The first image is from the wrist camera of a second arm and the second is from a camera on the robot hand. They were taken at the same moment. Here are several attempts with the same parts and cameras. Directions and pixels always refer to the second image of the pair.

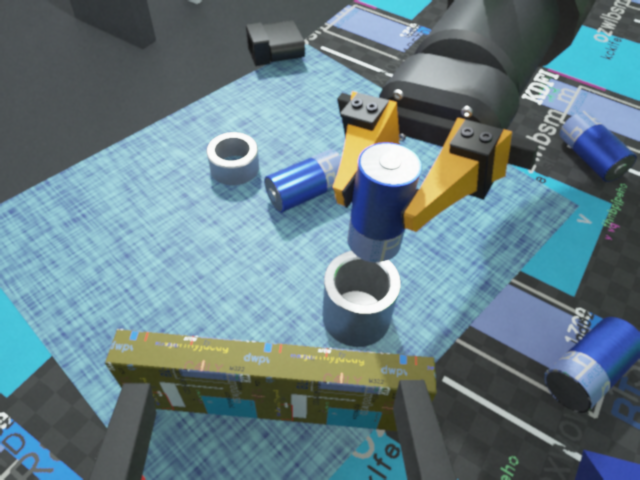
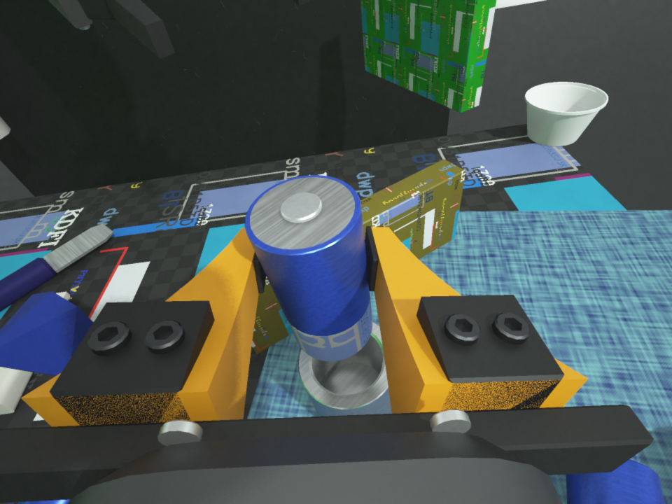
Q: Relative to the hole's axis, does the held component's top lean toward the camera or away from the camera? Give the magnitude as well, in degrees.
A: Toward, 2°
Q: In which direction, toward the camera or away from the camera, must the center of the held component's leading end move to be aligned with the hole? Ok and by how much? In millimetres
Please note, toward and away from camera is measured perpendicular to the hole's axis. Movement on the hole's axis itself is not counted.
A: Away, 3.0 mm
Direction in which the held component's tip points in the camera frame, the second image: [0.13, 0.65, 0.74]

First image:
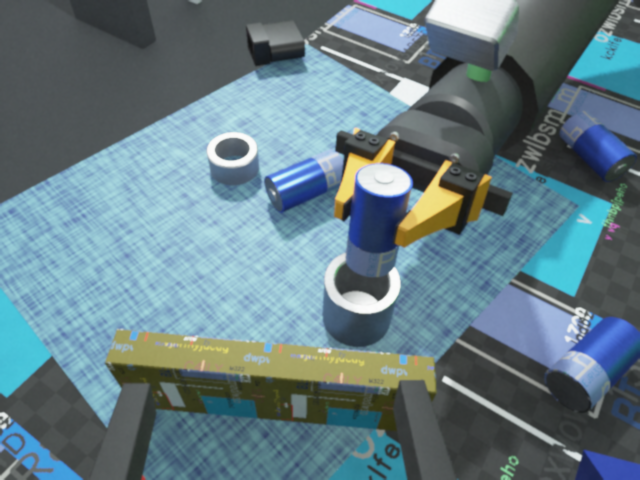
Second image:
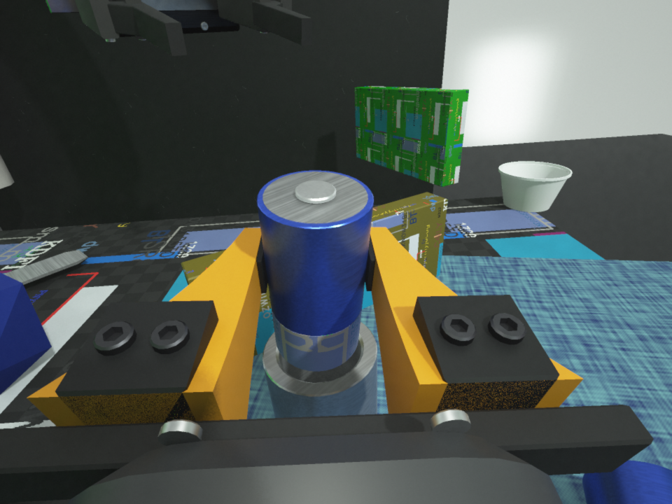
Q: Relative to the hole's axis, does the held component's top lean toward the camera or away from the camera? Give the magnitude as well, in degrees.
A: Toward, 10°
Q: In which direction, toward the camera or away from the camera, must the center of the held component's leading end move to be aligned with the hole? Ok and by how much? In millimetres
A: Away, 6.2 mm
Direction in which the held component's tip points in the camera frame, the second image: [-0.03, 0.78, 0.63]
